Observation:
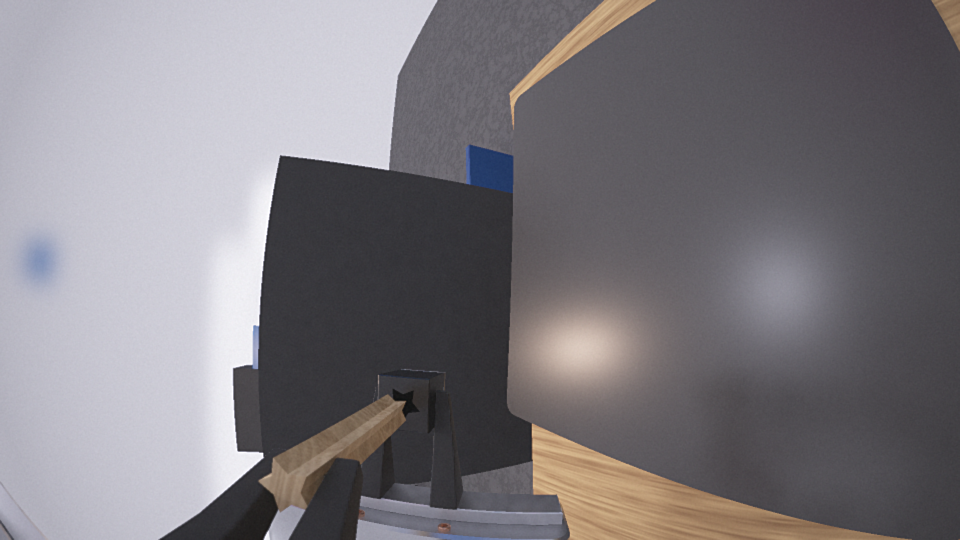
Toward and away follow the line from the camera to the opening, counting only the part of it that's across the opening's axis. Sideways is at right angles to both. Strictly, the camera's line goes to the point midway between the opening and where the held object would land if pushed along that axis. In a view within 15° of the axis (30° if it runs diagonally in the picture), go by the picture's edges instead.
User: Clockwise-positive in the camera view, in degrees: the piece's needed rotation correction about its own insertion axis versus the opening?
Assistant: -17°
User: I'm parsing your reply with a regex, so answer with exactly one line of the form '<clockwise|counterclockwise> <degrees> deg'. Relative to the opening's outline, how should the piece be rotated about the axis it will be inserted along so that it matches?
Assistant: counterclockwise 17 deg
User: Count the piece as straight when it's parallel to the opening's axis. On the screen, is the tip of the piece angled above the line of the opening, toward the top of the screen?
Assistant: Yes
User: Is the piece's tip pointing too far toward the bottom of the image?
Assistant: No
